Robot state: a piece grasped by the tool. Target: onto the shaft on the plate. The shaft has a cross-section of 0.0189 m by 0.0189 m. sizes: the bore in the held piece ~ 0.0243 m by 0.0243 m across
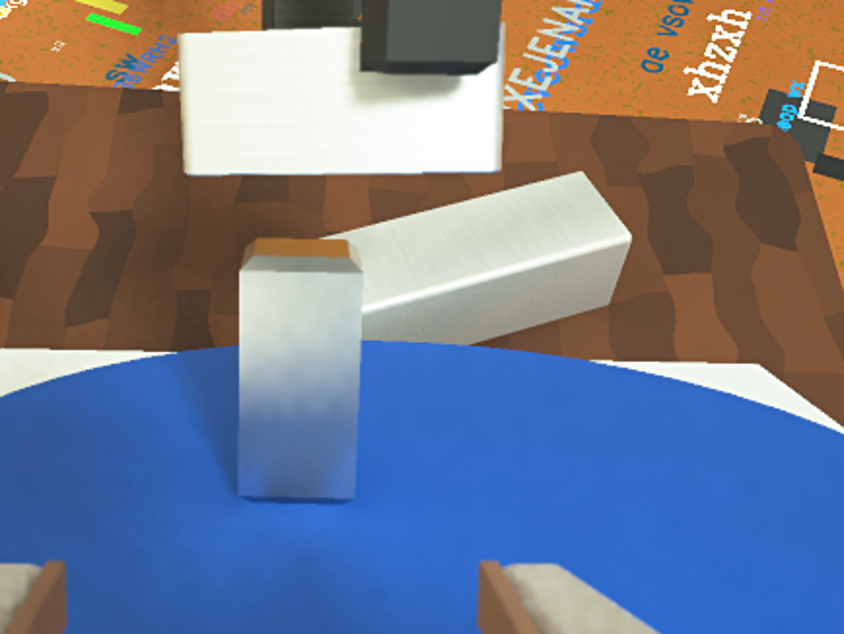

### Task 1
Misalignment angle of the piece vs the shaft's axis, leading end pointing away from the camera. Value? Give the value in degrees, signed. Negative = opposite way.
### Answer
-1
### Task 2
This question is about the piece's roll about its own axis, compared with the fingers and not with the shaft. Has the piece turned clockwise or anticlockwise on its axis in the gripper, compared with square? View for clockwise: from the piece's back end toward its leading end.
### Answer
clockwise
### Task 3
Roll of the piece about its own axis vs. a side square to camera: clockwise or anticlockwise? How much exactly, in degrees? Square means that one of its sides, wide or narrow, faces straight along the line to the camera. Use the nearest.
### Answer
7° clockwise
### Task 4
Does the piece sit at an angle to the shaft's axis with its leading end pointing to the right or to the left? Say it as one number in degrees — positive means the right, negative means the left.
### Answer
3
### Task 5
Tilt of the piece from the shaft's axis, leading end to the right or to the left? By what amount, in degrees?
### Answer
3° right
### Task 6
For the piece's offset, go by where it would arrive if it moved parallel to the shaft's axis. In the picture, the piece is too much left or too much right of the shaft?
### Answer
Too much right
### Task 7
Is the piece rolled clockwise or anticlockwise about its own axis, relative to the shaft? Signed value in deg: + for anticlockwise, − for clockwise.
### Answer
-9
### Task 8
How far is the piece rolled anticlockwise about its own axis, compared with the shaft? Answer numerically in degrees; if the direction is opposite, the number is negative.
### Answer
-9
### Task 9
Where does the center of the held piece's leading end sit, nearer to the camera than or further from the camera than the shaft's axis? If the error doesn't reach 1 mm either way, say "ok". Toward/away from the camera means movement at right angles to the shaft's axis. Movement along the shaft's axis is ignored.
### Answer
further
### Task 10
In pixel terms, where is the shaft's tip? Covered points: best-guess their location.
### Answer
(301, 247)
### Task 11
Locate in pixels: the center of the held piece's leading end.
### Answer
(355, 159)
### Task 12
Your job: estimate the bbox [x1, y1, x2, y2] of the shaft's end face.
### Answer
[253, 238, 350, 257]
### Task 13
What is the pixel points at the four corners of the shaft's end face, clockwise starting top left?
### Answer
(257, 238), (346, 239), (350, 257), (253, 255)
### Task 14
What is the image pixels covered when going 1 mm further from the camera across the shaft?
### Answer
1.2
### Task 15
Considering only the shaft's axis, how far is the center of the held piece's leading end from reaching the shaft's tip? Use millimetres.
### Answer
13 mm
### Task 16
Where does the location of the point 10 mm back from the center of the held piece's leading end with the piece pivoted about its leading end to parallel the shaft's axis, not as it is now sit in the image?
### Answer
(358, 95)
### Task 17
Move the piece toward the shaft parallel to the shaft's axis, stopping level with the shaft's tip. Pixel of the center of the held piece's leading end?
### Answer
(352, 240)
